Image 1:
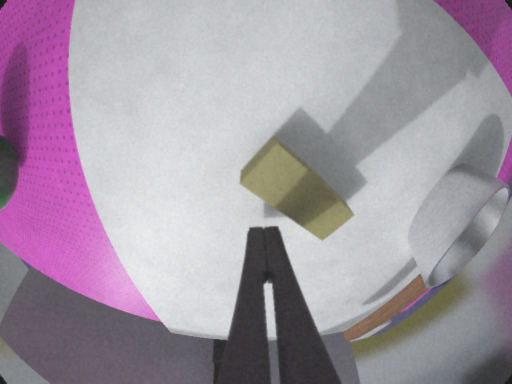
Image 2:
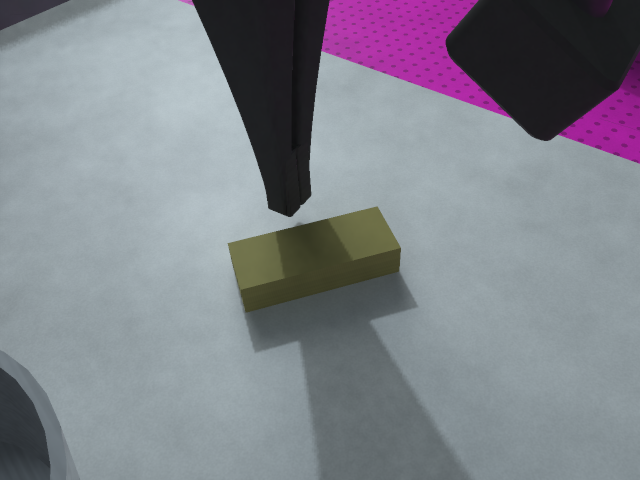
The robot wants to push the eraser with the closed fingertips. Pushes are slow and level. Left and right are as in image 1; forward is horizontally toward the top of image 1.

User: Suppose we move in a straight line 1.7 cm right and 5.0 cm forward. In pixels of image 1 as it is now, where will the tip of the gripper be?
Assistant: (304, 148)

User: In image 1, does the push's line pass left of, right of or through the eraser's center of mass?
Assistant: Left of it

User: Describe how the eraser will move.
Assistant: It slides, and turns clockwise by about 50° (seen from above).
